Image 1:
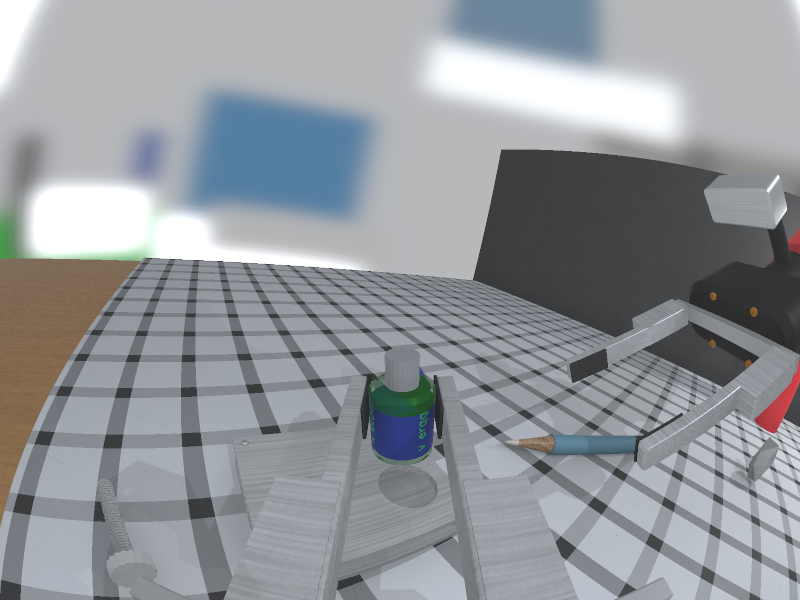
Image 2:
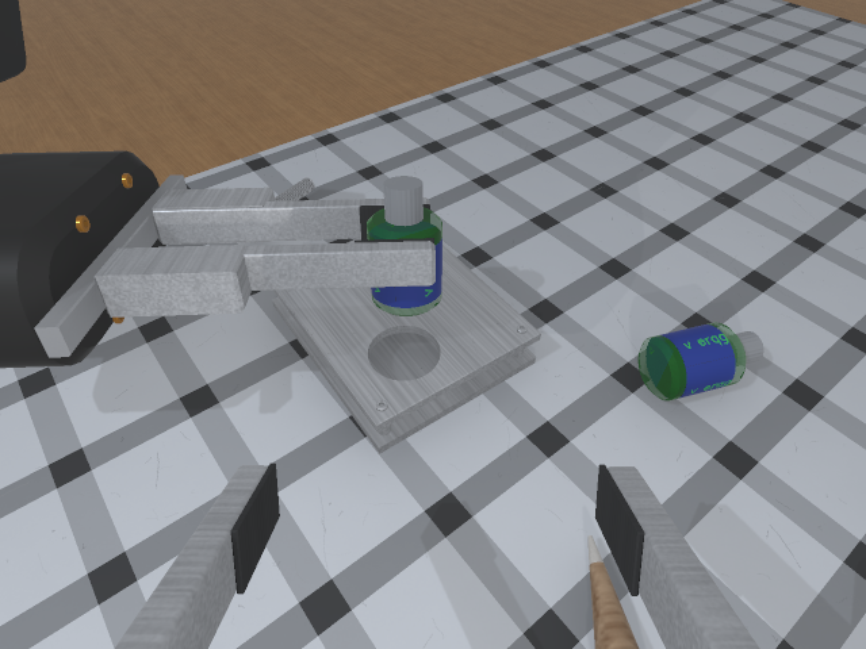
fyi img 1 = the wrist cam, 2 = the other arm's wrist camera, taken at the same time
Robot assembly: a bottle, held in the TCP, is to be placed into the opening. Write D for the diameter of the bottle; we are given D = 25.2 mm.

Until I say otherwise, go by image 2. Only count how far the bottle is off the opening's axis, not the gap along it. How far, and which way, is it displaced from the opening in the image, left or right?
2 mm right
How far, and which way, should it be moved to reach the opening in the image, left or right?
2 mm left
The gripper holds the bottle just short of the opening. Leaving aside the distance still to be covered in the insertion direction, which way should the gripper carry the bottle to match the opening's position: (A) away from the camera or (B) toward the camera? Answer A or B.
B
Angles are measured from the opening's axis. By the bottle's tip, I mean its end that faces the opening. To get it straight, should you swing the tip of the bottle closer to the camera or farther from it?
farther
